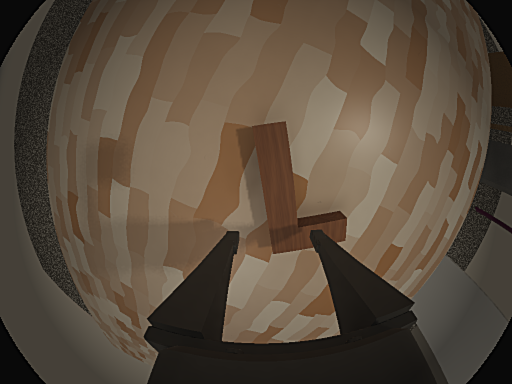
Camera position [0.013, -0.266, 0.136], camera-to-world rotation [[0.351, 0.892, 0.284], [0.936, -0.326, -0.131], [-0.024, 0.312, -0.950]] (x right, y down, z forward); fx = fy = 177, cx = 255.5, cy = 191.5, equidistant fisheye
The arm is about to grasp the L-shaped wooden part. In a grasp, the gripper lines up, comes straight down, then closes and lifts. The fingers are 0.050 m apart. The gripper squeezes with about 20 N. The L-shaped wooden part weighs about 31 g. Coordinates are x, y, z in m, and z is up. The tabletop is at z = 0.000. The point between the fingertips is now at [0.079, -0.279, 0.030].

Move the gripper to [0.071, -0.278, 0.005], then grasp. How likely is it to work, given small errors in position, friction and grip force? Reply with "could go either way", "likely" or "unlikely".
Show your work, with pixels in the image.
Open fingertips: [239, 210] and [300, 209]
Their height above the table: 0.005 m
Way in: clear.
The fingers overlap it by 0.010 m from their tips.
Width at the pads: 0.022 m
Once gripped, the pads press on it about 5° from head-on.
Weight: about 31 g
Center of mass: [292, 204], 0.010 m horizontally from the middle of where it's gripped
The pads can hold that.
Answer: likely
